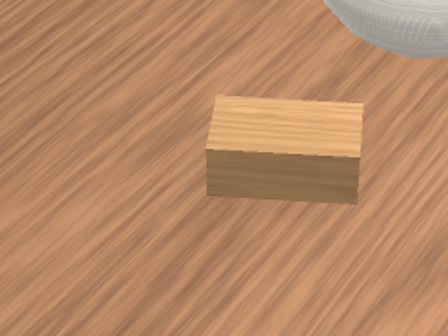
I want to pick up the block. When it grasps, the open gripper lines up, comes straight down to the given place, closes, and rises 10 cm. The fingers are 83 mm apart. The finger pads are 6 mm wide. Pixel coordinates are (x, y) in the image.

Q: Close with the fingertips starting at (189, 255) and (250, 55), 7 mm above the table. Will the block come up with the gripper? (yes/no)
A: yes
